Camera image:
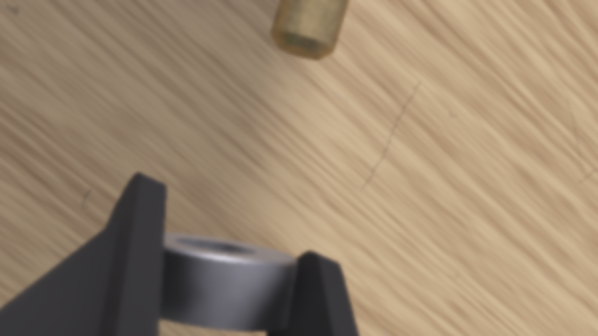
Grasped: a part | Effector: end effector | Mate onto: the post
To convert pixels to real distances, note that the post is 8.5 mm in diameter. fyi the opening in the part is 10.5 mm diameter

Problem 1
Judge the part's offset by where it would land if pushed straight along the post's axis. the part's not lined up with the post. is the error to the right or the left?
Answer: to the left
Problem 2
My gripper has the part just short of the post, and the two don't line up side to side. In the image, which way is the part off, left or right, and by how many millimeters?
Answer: Left, 3.3 mm
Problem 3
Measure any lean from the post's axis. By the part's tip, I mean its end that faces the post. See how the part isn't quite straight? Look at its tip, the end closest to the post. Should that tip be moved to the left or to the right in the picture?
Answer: Right
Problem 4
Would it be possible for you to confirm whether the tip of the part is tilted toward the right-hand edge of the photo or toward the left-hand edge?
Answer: It is tilted toward the left-hand edge.
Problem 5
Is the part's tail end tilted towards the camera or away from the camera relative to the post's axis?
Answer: away
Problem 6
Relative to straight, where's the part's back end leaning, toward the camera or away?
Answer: It's leaning away from the camera.
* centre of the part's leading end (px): x=214, y=245
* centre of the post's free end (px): x=299, y=52
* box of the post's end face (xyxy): [276, 44, 321, 60]
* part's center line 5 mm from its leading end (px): x=208, y=284
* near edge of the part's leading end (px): x=211, y=255
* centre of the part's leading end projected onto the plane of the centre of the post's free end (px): x=274, y=43
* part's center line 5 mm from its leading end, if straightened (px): x=203, y=283
